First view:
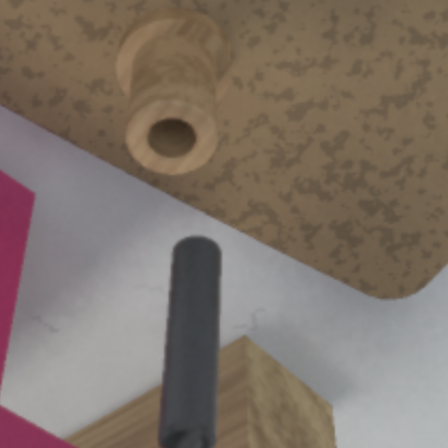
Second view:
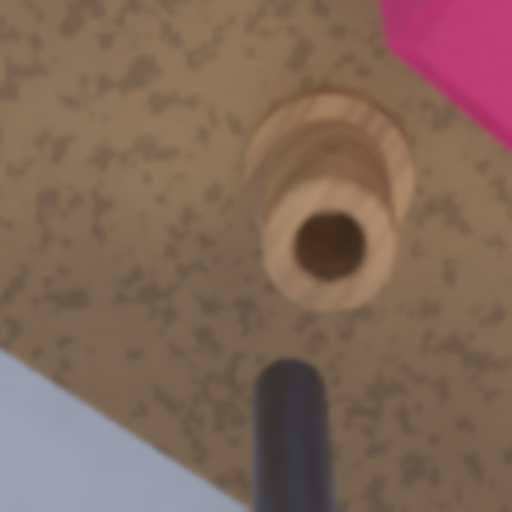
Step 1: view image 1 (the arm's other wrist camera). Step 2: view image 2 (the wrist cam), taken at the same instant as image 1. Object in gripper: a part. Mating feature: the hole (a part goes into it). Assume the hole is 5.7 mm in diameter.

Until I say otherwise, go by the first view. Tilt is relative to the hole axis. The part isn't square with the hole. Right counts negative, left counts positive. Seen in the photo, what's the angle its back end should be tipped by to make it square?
-2°
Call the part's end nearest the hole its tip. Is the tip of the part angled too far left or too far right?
Too far right
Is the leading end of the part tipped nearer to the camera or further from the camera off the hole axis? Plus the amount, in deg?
0 degrees
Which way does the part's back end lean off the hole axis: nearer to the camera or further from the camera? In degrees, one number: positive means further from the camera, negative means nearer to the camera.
0
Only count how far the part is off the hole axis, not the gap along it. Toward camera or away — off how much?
1 mm toward the camera.
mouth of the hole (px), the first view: [171, 139]
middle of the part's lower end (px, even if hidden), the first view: [197, 251]
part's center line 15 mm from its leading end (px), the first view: [191, 356]
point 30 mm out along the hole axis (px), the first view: [165, 319]
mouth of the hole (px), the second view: [330, 246]
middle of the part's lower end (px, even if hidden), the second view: [289, 391]
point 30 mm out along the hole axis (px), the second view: [336, 432]
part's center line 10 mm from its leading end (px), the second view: [292, 467]
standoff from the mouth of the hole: 21 mm
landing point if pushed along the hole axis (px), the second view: [292, 265]
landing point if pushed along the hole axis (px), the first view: [197, 129]
